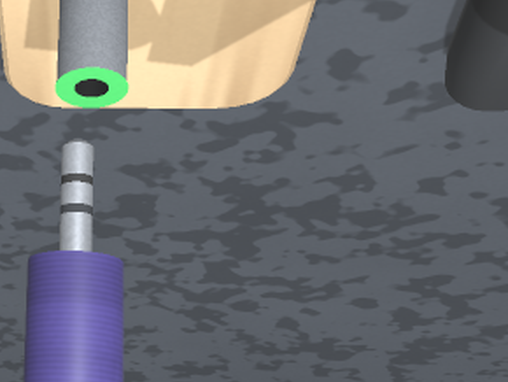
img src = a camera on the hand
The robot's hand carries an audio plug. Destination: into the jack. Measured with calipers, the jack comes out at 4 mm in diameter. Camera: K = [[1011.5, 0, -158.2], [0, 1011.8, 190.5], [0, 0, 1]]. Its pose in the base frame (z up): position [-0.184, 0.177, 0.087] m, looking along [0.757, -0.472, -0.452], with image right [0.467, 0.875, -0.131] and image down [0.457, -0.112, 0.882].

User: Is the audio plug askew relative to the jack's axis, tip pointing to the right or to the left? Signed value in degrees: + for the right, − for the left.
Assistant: 0
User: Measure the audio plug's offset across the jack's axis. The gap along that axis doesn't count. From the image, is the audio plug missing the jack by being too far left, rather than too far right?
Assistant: Yes
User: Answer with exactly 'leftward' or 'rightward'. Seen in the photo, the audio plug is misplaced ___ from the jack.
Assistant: leftward
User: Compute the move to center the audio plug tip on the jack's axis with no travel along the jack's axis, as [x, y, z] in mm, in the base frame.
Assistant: [1.7, 0.9, 0.0]
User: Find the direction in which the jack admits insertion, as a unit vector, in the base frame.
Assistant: [0.00, 0.00, -1.00]
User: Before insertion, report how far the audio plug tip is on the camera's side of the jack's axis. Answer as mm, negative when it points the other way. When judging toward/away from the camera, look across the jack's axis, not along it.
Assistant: 1.4
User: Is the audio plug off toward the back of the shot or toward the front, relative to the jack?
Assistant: Toward the front
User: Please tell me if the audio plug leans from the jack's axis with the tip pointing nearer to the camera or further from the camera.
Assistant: nearer
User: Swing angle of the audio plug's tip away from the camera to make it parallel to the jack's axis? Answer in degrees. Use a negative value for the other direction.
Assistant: 10
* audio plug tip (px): (77, 143)
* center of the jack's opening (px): (91, 88)
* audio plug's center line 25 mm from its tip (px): (73, 362)
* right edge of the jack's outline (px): (109, 88)
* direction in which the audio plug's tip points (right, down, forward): [0.09, -0.95, 0.29]
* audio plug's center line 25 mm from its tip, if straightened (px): (71, 352)
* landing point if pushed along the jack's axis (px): (79, 81)
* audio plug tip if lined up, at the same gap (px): (90, 149)
